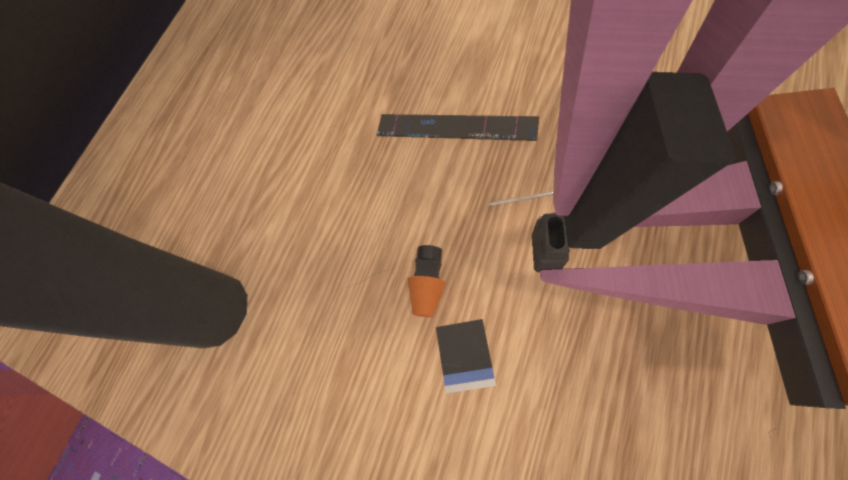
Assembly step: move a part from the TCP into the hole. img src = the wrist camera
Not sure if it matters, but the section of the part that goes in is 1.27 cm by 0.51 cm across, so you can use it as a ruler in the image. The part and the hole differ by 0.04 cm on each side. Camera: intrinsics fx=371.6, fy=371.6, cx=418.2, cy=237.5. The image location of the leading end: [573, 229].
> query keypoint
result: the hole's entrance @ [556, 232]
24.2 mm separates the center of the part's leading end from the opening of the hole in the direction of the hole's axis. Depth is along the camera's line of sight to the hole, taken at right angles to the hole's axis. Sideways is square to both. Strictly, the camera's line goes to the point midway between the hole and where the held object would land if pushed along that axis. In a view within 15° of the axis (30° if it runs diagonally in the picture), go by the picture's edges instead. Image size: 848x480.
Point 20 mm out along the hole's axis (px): [567, 210]
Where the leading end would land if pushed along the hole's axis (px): [557, 253]
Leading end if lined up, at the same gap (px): [570, 204]
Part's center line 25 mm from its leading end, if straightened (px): [596, 192]

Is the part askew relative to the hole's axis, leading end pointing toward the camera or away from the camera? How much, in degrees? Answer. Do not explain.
Toward, 6 deg

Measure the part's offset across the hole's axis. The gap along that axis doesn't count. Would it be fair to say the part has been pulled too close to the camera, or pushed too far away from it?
pulled

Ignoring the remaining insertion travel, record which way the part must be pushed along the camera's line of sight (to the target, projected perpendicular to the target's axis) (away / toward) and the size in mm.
Away, 7.5 mm

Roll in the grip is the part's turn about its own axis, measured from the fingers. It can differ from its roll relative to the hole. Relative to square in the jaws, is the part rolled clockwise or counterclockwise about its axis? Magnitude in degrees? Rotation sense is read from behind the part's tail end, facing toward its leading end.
0 deg

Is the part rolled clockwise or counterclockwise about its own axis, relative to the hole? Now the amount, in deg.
Counterclockwise, 1 deg

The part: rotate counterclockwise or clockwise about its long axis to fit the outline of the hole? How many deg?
Clockwise, 1 deg

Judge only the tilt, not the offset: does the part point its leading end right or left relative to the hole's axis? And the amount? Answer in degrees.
Left, 7 deg

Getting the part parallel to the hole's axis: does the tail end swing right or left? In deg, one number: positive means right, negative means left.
-7
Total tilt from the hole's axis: 9 deg
